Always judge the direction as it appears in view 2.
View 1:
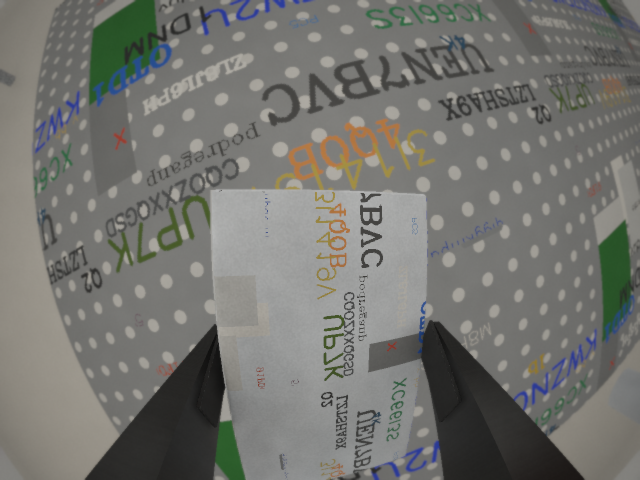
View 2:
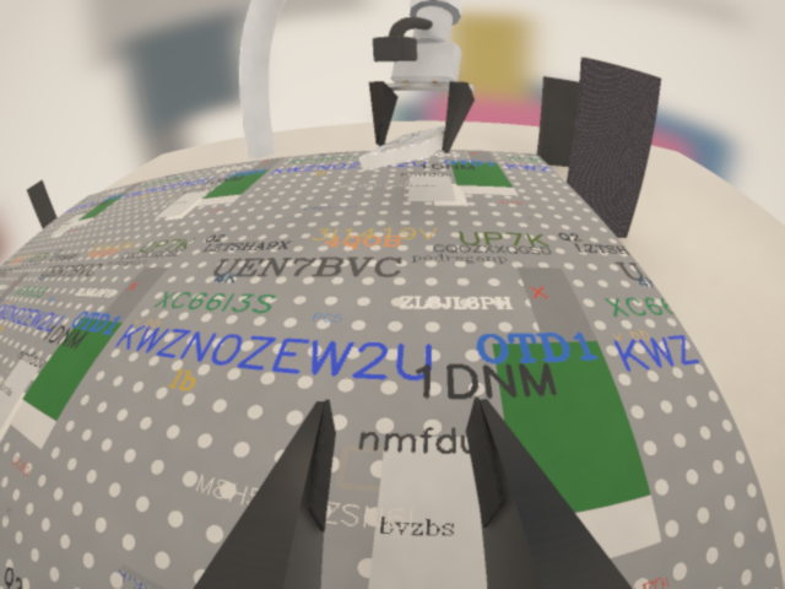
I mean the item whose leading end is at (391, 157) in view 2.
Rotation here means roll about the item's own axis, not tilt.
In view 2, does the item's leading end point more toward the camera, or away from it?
Toward
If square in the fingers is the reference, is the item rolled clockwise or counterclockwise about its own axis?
Counterclockwise
